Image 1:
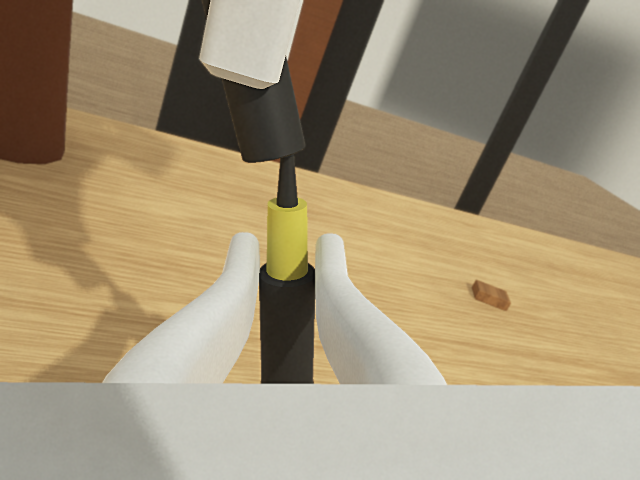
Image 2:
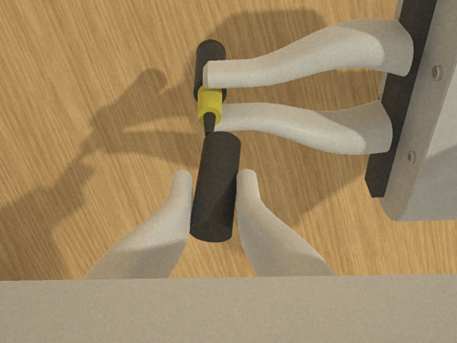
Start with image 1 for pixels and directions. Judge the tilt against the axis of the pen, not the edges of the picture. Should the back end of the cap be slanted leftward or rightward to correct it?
It should be slanted rightward.
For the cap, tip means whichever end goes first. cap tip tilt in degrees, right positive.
13
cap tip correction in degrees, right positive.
-13
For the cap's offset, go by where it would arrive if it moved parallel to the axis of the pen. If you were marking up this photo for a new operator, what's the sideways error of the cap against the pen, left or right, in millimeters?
Left, 3 mm
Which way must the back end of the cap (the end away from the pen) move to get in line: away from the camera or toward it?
Toward it
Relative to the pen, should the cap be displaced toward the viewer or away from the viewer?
Away from the viewer
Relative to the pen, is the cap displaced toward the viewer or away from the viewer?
Toward the viewer
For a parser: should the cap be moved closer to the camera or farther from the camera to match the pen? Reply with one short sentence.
It should be moved farther from the camera.
